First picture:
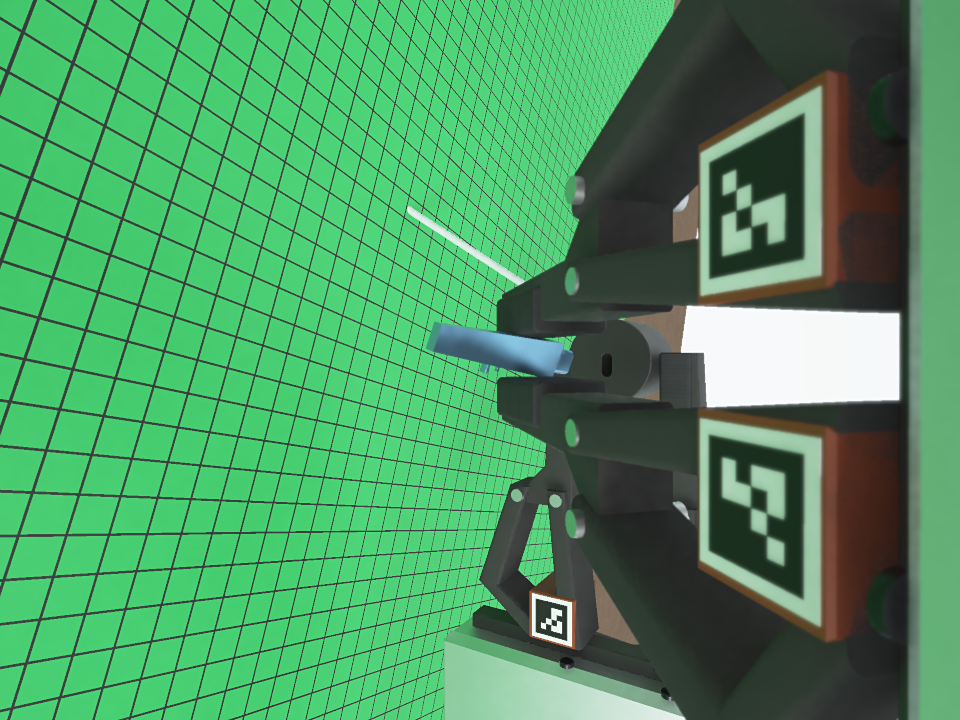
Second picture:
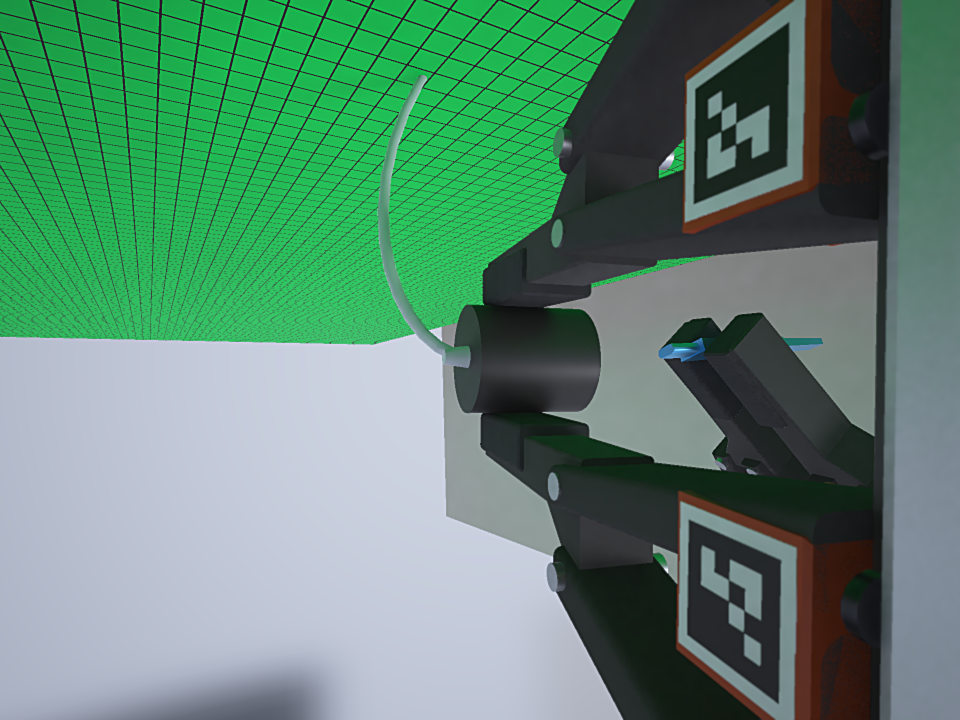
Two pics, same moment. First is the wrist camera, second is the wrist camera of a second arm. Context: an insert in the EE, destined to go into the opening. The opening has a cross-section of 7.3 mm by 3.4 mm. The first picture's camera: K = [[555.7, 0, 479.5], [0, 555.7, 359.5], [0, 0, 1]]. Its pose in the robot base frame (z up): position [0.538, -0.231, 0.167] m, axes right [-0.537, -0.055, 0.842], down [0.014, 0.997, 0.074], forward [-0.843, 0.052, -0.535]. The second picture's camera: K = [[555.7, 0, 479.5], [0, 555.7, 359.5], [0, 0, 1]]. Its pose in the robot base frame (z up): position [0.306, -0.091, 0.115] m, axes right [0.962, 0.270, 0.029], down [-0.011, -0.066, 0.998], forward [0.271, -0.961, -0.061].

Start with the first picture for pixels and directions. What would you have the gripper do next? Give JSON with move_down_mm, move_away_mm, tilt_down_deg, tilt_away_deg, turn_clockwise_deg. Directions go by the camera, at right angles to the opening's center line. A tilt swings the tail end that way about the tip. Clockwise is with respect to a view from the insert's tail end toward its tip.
{"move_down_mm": 1.1, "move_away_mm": -2.3, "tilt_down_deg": 5, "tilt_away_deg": -3, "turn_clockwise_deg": -19}
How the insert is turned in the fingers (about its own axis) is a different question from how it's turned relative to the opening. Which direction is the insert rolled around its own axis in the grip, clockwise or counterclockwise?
clockwise
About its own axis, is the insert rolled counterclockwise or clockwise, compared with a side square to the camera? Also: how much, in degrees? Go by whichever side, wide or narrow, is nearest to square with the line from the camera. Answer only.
9 degrees clockwise
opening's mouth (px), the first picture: (606, 365)
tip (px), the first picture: (566, 362)
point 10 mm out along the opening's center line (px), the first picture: (595, 365)
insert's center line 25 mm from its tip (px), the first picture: (521, 353)
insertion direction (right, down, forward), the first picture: [0.52, 0.00, 0.86]
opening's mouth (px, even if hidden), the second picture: (578, 358)
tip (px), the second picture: (665, 351)
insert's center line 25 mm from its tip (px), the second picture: (734, 347)
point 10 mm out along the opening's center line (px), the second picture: (613, 359)
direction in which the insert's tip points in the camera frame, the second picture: [-0.93, 0.05, -0.37]
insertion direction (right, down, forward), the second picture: [-0.96, -0.01, -0.28]
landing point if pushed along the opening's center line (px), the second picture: (577, 349)
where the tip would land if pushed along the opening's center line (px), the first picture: (599, 361)
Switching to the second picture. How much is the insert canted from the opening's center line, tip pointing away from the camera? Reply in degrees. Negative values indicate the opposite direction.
-5
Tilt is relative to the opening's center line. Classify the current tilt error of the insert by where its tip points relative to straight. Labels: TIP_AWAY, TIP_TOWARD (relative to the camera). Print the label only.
TIP_TOWARD
